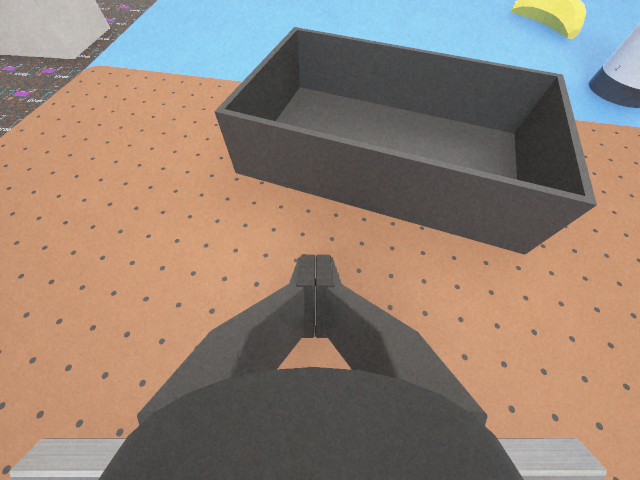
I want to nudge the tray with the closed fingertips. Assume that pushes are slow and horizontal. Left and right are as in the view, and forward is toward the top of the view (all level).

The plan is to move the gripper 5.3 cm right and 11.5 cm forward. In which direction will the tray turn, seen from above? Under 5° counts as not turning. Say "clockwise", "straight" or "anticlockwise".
straight
